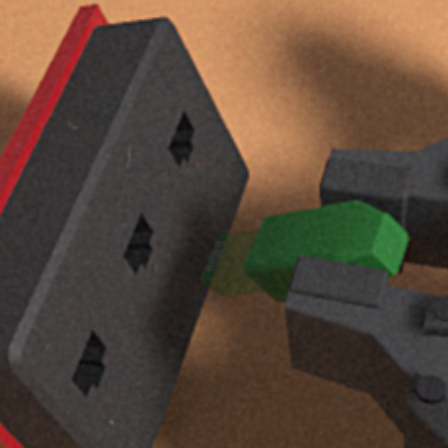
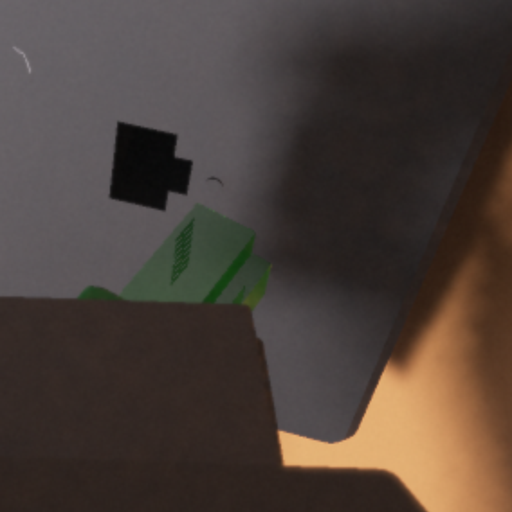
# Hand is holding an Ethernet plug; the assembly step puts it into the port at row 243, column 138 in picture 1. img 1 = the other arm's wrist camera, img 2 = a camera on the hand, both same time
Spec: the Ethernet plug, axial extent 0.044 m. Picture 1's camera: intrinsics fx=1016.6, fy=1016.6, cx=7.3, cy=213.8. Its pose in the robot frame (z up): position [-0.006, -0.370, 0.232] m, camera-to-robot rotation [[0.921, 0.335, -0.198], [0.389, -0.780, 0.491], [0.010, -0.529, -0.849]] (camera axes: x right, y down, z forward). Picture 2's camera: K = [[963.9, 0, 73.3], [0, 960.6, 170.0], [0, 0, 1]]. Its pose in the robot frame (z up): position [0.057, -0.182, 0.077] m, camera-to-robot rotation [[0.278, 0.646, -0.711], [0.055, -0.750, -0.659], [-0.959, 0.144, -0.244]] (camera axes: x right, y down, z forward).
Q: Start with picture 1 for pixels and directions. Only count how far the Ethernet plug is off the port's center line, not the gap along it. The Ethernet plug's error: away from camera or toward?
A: Away from the camera.
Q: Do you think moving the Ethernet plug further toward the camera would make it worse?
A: No
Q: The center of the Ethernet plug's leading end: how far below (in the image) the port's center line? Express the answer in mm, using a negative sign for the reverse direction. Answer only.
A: 4.2
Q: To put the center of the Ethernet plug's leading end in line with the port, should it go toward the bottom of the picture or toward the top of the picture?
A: Up
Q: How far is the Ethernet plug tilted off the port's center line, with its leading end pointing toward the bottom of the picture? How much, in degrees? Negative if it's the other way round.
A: 7
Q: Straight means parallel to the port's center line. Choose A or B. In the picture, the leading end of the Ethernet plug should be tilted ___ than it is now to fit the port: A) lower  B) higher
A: B
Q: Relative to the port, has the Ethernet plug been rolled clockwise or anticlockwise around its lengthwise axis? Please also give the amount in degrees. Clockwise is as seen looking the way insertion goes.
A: Anticlockwise, 1°
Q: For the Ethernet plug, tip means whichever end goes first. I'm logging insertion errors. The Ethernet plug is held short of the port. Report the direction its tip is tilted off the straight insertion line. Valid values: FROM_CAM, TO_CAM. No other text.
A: FROM_CAM
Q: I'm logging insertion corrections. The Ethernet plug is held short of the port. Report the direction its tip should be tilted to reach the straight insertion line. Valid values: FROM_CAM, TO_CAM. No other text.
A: TO_CAM
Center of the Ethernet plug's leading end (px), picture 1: [218, 265]
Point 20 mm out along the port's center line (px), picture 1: [223, 245]
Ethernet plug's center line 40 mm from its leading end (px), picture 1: [373, 246]
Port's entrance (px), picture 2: [142, 167]
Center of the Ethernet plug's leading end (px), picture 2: [221, 253]
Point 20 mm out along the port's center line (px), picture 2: [98, 289]
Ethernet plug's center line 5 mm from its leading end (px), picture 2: [196, 284]
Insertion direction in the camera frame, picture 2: [0.27, -0.62, 0.73]
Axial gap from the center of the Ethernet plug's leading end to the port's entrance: 13.8 mm
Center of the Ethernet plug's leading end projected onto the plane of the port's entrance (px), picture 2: [240, 169]
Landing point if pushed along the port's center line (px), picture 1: [163, 263]
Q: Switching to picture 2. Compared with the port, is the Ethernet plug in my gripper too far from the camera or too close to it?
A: It's too close to the camera.
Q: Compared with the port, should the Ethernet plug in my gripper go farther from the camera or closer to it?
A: It should go farther from the camera.
